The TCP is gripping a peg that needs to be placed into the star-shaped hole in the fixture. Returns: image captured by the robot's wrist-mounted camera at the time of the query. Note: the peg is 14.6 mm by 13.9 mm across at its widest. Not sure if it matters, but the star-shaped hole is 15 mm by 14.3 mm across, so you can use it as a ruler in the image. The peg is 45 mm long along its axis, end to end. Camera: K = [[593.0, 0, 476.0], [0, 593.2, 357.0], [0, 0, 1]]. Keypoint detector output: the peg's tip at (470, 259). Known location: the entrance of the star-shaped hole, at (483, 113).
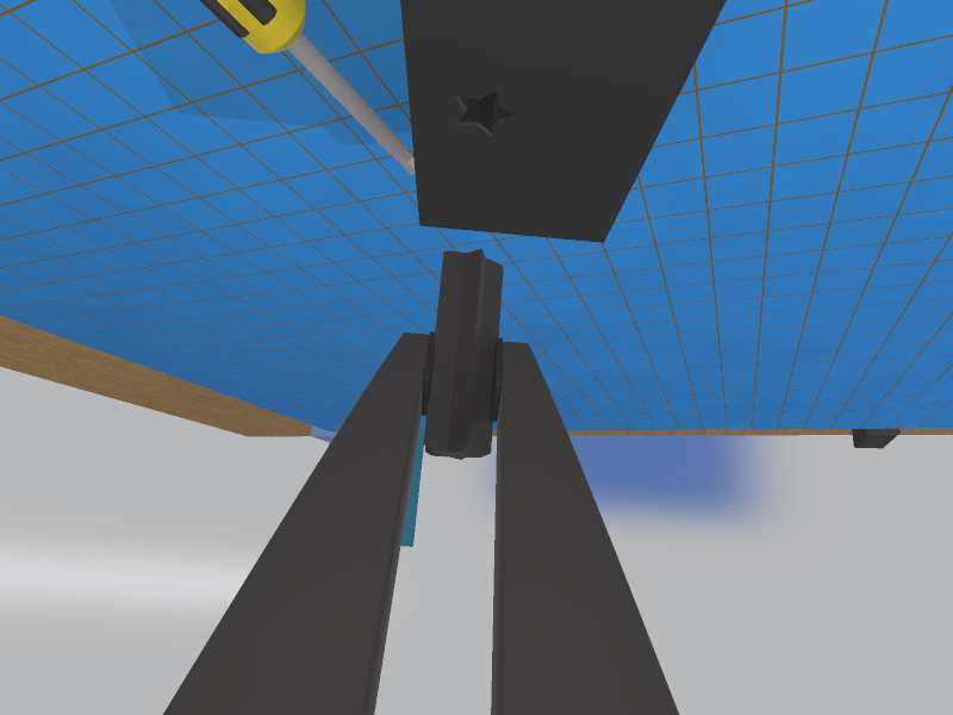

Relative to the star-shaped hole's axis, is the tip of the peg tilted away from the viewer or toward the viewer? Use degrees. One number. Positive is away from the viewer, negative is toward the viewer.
0

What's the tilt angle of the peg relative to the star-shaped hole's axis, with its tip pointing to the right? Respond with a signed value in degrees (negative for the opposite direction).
0

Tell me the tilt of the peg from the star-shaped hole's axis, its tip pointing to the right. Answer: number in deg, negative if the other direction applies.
0
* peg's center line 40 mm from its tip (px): (455, 429)
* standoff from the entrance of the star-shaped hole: 41 mm
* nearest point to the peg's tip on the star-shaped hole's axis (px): (470, 259)
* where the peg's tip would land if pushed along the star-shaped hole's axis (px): (483, 113)
